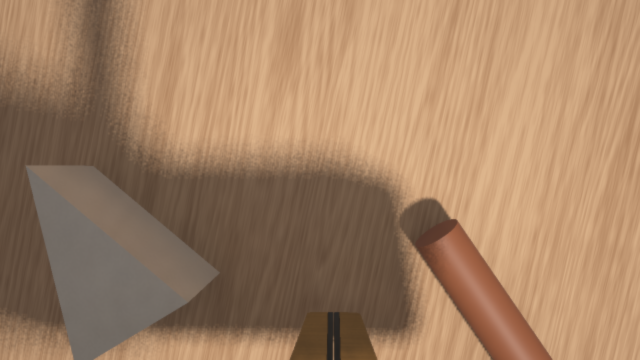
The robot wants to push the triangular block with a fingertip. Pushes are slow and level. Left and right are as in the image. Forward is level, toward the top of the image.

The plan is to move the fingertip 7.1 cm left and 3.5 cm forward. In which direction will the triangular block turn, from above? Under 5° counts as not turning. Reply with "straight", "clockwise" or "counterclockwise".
counterclockwise
